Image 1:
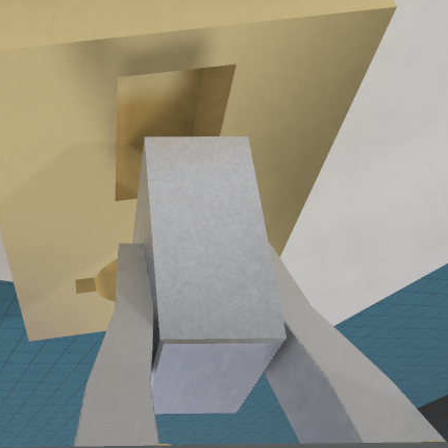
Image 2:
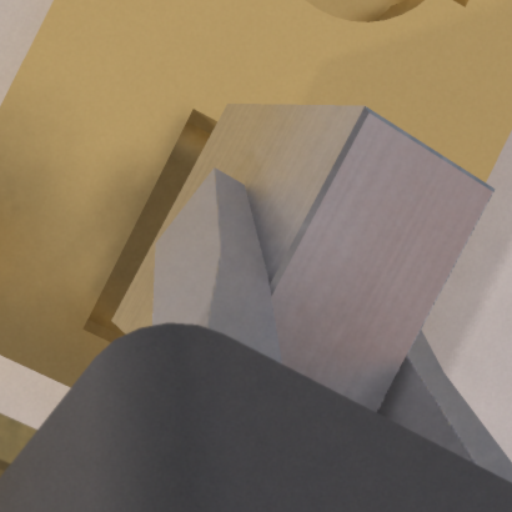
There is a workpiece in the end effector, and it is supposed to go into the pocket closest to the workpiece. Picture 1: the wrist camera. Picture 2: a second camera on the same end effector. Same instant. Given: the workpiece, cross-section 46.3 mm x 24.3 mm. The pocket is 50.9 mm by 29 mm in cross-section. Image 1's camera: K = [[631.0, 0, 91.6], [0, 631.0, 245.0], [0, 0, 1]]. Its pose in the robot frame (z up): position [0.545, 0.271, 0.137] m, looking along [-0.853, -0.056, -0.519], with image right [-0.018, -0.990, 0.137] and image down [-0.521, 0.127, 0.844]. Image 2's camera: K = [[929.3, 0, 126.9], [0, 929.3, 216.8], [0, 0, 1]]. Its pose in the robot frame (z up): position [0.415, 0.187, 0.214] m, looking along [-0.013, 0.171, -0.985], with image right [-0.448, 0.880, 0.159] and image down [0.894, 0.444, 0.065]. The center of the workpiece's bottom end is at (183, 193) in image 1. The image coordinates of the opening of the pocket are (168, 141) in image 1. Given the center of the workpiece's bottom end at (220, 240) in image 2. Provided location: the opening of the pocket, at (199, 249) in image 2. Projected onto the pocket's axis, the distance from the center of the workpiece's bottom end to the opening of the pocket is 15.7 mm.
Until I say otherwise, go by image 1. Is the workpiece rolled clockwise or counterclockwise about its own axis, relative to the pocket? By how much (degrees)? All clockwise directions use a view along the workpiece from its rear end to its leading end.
Clockwise, 2 deg
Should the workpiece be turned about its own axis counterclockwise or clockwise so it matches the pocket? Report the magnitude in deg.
Counterclockwise, 2 deg
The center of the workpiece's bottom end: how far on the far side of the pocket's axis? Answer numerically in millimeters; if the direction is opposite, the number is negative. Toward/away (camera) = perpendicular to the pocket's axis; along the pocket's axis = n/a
3.3
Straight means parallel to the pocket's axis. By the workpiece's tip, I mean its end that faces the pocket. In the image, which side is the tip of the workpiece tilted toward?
Right
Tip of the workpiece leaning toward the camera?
No
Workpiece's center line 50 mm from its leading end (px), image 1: (203, 373)
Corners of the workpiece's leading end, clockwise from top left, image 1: (147, 136), (244, 136), (211, 238), (134, 238)
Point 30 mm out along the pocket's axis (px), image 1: (192, 232)
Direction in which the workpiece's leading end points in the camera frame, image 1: [-0.01, -0.85, 0.53]
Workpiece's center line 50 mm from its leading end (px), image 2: (348, 292)
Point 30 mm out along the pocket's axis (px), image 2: (238, 266)
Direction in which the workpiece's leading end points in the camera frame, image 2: [-0.26, -0.12, 0.96]
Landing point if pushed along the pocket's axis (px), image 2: (201, 233)
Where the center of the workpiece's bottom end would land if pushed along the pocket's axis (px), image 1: (171, 148)
